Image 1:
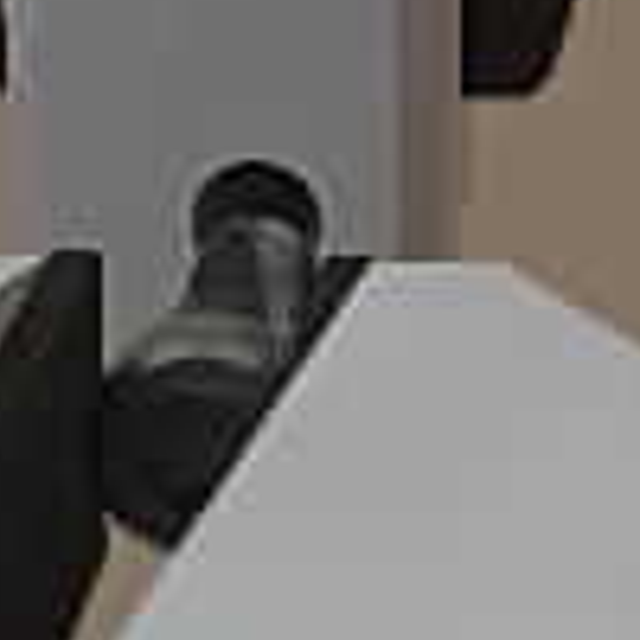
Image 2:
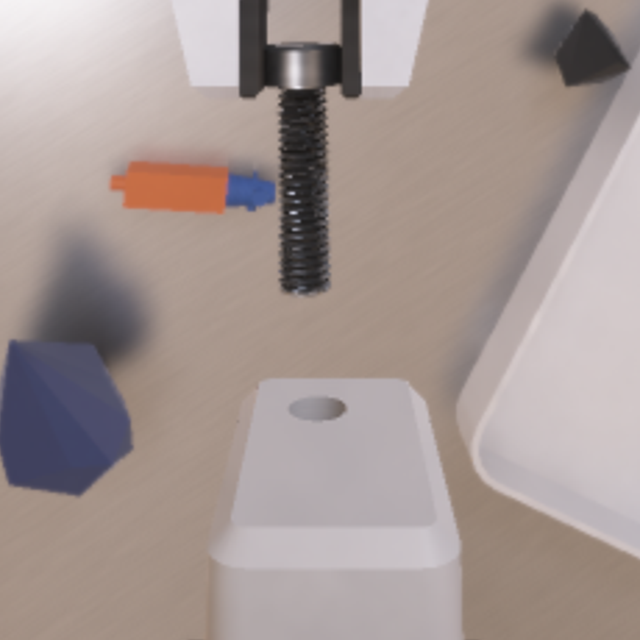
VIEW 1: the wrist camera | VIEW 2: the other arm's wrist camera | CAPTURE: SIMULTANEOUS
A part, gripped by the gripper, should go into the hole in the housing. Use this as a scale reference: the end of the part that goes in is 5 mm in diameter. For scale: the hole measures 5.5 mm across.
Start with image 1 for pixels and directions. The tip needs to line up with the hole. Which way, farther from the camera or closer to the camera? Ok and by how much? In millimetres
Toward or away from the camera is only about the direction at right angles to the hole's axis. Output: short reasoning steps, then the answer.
Image 1: tip at (258, 277), hole at (256, 224)
Image 2: tip at (305, 288), hole at (317, 408)
Let g be the gap along the axis, d the offset away from image 1's camera, and s the offset to the right in image 1
s ≈ 0.8 mm
In image 1 it looks 1.9 mm out along the axis: 0.3 g + 0.95 d - 0.01 s = 1.9
In image 2 it looks 9.6 mm out along the axis: 0.93 g + 0.34 d + 0.13 s = 9.6
Solving: g = 10.7 mm, d = -1.4 mm
=> Farther, 1.4 mm
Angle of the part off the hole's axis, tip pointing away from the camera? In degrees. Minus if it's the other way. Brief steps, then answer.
If it were straight, the part would be seen about 18° from end-on
It's seen about 16° from end-on
Its tail end leans 18 - 16 = 2° closer to the camera, so its tip points farther from the camera
=> 2
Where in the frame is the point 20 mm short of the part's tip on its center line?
(208, 431)
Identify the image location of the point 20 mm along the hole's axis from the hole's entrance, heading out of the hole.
(200, 378)
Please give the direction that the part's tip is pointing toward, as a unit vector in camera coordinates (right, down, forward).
[0.04, -0.20, 0.98]
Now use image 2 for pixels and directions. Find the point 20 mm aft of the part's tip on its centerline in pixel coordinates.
(302, 71)
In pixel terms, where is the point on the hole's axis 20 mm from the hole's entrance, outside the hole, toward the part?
(318, 183)
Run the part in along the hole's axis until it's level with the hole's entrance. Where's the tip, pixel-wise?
(304, 413)
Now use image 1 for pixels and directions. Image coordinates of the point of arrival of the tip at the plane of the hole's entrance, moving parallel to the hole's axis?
(284, 201)
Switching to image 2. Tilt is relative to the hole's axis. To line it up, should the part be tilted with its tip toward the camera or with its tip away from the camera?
Tilt it 2° with its tip toward the camera.
